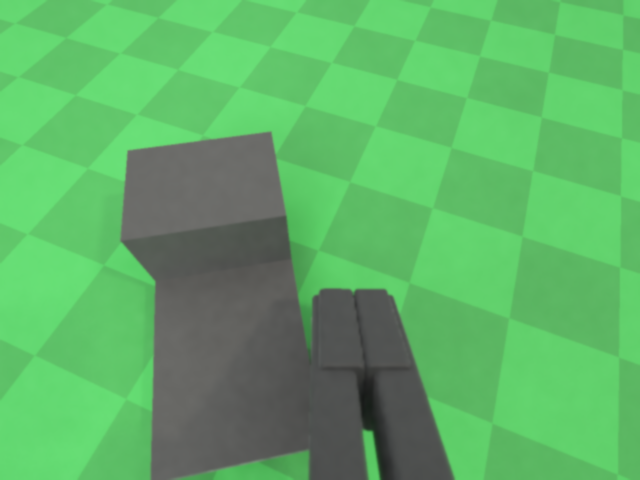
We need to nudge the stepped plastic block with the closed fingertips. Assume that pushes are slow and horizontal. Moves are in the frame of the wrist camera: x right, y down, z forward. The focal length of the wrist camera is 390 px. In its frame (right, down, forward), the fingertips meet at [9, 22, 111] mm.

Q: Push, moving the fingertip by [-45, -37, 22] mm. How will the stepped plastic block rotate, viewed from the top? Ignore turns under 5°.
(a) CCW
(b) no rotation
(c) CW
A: a
